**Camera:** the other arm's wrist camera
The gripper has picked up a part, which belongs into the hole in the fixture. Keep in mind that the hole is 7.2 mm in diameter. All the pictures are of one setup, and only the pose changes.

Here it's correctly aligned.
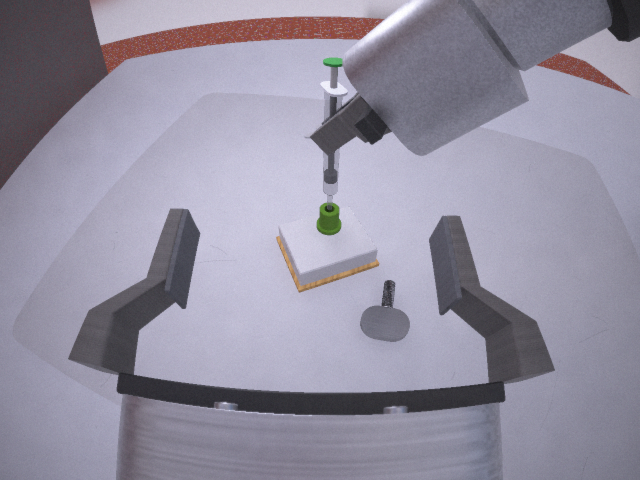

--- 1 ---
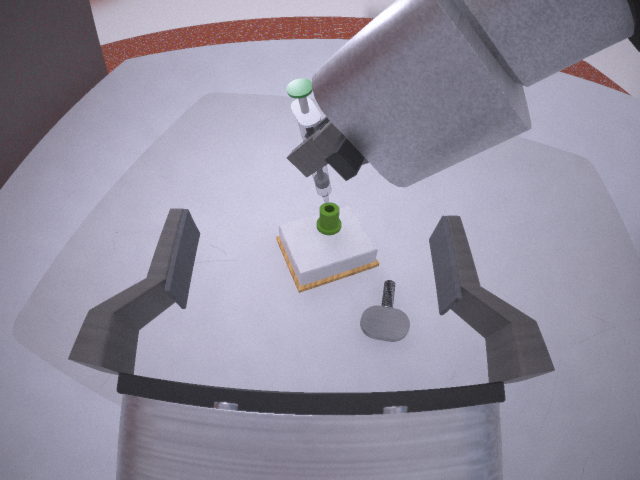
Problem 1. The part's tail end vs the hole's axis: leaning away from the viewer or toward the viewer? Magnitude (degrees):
19° toward
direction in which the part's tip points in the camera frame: [0.13, 0.38, 0.92]

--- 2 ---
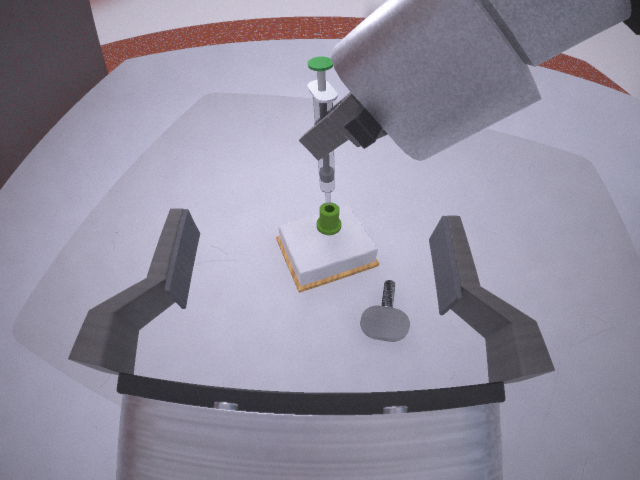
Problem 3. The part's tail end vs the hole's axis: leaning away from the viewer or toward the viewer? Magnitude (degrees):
10° toward
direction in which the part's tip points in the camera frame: [0.05, 0.52, 0.85]

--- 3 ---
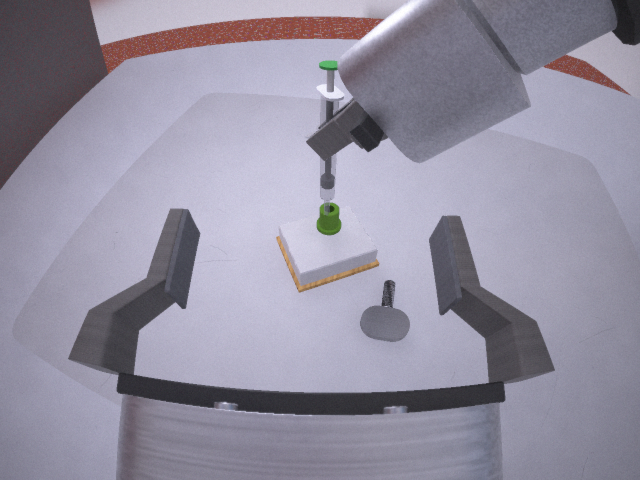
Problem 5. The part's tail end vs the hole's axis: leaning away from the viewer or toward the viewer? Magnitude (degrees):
0°
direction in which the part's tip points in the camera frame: [-0.01, 0.66, 0.75]

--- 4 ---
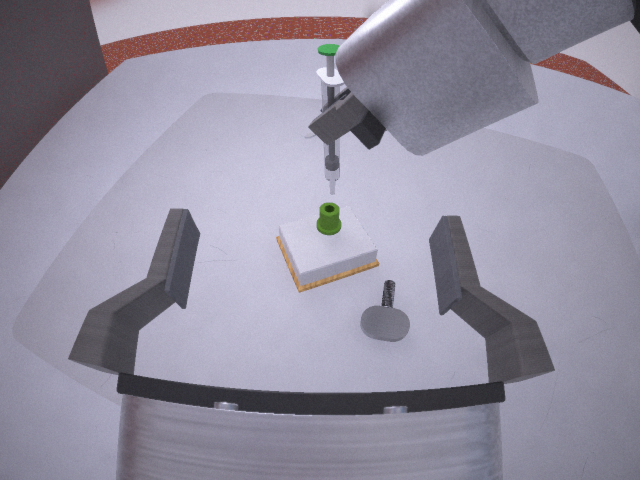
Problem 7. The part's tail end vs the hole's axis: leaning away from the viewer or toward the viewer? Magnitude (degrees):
7° toward
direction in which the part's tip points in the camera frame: [0.04, 0.56, 0.83]

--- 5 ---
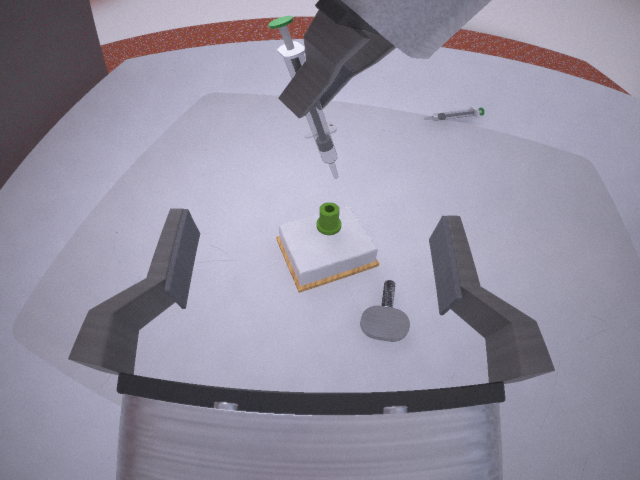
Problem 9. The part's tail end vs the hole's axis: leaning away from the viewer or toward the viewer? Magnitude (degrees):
7° toward
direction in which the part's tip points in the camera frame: [0.27, 0.55, 0.79]

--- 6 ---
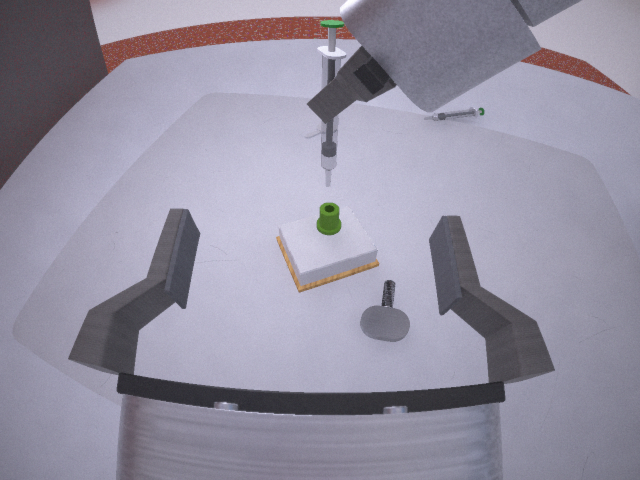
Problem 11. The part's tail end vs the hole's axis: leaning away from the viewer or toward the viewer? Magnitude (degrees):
0°
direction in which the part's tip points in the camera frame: [-0.01, 0.66, 0.75]

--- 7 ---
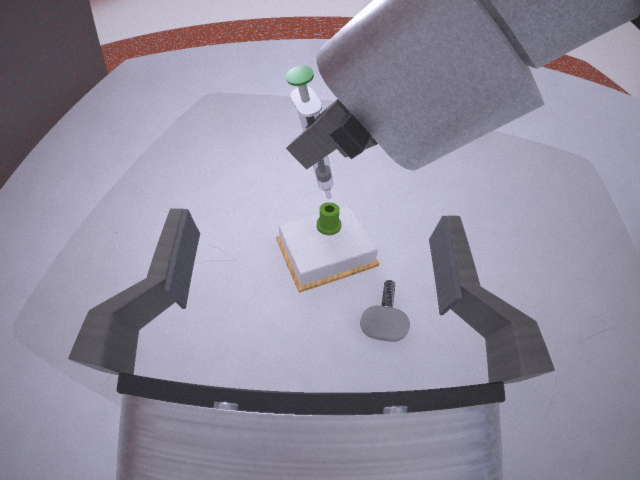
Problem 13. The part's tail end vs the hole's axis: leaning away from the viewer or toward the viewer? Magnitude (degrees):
19° toward
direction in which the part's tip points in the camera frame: [0.14, 0.38, 0.92]
